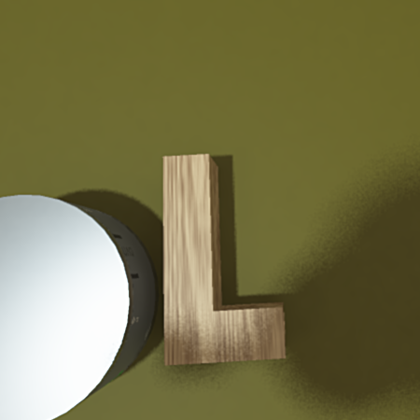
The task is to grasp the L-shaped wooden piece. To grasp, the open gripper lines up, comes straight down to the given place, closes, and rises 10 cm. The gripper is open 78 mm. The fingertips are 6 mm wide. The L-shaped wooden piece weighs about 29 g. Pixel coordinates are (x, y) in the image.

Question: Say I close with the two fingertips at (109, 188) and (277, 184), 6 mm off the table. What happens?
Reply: It's held firmly, and lifts cleanly.
